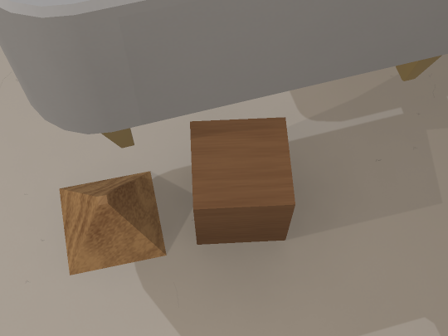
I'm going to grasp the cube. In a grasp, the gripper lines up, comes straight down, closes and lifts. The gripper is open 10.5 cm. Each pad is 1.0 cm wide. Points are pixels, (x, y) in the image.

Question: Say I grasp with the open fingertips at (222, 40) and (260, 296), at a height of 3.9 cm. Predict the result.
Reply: The fingers miss it, and close on air.
